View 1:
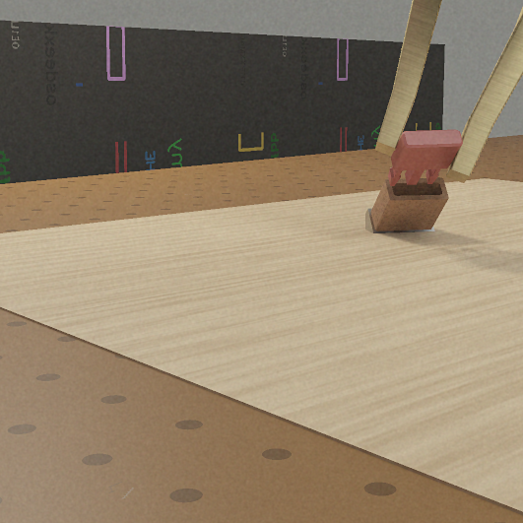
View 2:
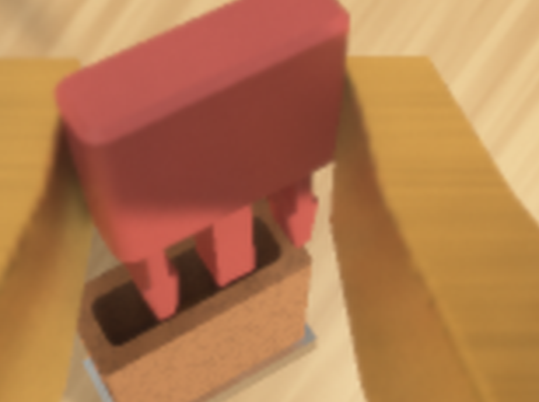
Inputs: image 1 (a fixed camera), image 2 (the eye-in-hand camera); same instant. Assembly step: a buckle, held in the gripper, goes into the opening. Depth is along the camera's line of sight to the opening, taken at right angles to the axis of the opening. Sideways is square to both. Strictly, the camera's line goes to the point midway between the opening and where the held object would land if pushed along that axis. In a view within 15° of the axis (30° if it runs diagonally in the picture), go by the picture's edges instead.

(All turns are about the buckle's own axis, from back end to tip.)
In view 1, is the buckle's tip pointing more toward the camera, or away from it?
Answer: Away
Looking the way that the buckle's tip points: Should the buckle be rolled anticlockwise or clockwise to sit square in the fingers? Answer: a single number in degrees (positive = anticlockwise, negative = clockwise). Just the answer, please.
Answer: -29
